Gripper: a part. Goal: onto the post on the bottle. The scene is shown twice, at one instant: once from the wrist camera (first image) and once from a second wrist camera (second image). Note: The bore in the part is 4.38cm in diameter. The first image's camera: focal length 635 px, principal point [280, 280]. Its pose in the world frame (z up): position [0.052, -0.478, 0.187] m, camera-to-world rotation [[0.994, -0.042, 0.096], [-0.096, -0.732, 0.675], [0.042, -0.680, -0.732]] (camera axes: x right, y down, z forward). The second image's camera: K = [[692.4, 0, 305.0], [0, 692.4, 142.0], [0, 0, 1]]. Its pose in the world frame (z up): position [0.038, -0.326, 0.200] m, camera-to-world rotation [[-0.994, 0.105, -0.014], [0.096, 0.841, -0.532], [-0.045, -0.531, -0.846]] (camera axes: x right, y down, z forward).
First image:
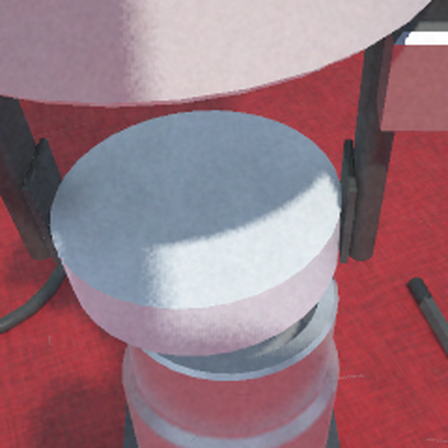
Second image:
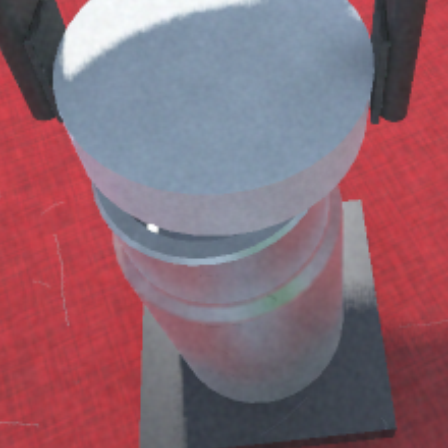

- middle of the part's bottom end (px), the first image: [205, 245]
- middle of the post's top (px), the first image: [230, 286]
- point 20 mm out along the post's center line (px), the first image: [228, 209]
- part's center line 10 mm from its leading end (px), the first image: [198, 205]
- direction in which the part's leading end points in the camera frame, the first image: [0.03, 0.65, 0.76]
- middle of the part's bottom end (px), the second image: [222, 106]
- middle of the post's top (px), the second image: [208, 151]
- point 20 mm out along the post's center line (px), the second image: [187, 85]
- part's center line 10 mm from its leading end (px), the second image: [217, 67]
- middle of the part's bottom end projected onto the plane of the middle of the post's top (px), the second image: [231, 145]
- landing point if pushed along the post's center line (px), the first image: [208, 290]

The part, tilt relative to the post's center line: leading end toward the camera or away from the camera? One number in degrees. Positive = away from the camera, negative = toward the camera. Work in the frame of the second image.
-1

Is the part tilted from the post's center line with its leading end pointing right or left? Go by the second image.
left

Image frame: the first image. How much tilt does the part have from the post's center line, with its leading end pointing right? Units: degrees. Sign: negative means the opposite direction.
4

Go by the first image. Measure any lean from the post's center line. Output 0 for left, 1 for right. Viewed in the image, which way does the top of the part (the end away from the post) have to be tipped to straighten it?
1

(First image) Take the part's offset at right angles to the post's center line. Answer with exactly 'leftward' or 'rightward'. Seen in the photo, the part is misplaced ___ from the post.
leftward

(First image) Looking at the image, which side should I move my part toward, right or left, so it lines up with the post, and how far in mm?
Right, 4.3 mm

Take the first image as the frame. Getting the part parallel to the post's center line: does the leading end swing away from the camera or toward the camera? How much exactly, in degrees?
2° toward
